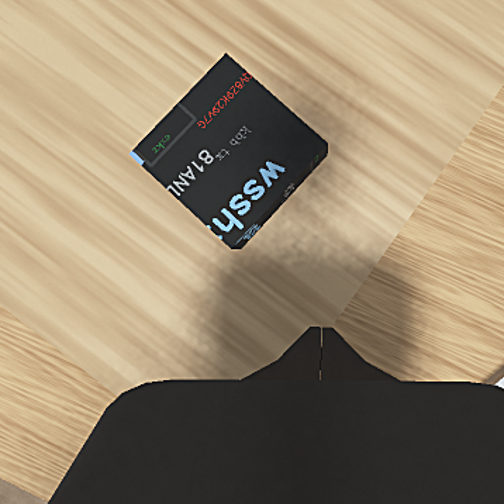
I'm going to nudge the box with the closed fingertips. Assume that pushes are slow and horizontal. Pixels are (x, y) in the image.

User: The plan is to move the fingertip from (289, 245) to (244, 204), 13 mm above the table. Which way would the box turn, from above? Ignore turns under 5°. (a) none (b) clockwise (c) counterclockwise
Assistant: b
